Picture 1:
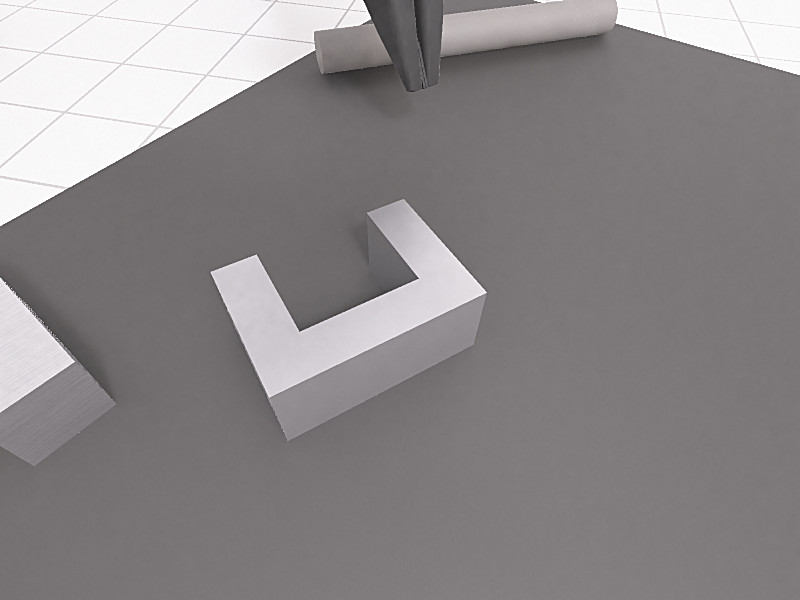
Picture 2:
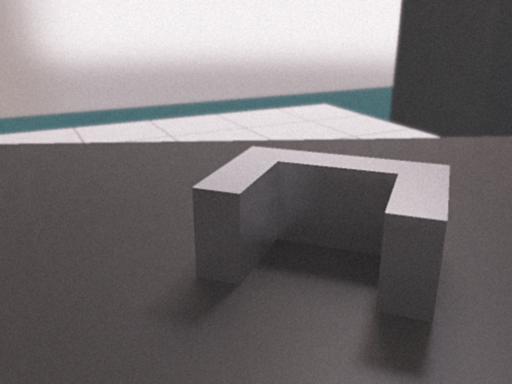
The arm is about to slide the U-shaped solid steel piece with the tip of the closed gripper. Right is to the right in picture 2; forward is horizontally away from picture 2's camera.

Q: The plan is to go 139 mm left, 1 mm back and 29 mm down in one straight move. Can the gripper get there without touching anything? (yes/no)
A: no
